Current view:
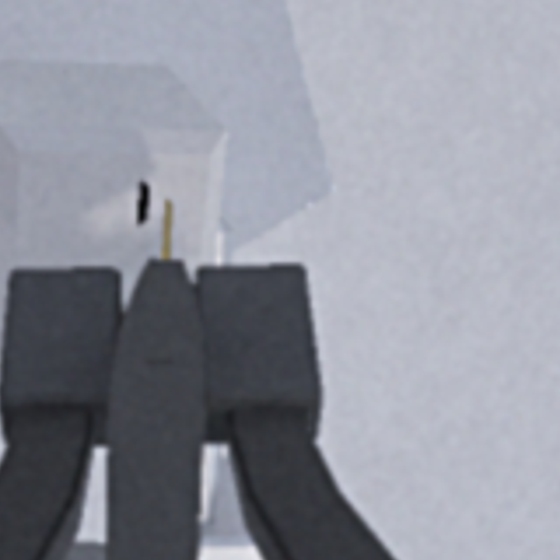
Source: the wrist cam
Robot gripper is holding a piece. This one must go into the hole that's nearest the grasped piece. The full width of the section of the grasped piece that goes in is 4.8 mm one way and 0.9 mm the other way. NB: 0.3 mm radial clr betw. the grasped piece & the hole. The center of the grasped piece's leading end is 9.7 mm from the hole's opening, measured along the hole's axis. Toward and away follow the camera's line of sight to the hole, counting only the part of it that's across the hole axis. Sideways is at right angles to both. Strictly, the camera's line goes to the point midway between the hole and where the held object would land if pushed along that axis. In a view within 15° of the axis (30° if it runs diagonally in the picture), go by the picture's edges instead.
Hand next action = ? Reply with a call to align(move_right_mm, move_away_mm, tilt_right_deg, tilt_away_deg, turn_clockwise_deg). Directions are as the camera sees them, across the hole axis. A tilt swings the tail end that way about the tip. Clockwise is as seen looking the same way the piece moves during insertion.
align(-1.7, 0.8, 13, -1, 4)
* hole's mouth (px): x=143, y=203
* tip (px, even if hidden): x=168, y=215
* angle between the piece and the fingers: 18°
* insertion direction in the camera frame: [-0.17, -0.37, 0.91]
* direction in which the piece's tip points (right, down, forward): [0.02, -0.49, 0.87]
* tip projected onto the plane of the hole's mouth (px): x=153, y=190
